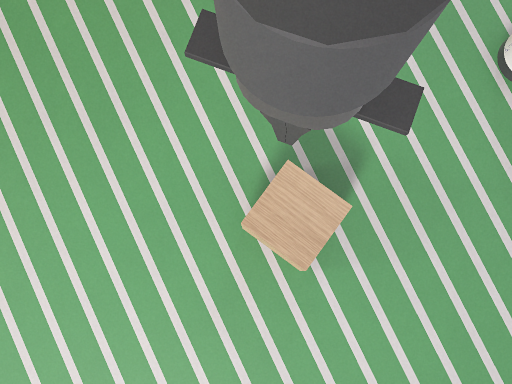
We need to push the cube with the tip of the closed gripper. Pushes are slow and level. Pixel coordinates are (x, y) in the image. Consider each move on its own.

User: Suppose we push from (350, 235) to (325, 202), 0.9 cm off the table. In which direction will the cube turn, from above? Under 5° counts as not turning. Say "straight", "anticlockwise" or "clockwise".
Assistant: anticlockwise

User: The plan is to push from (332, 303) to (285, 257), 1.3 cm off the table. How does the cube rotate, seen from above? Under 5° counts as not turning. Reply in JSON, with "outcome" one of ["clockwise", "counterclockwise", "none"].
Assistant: {"outcome": "clockwise"}

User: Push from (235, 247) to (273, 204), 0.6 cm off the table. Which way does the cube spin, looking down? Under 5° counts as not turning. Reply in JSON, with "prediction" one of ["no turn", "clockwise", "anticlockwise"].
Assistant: {"prediction": "clockwise"}

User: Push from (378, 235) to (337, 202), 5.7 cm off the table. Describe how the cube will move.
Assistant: It slides, and turns counterclockwise by about 15° (seen from above).

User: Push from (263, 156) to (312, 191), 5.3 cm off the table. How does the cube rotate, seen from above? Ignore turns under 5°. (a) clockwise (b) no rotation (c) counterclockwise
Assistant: a

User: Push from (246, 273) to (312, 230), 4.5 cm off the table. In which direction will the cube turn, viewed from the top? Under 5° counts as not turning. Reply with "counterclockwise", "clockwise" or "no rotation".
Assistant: counterclockwise
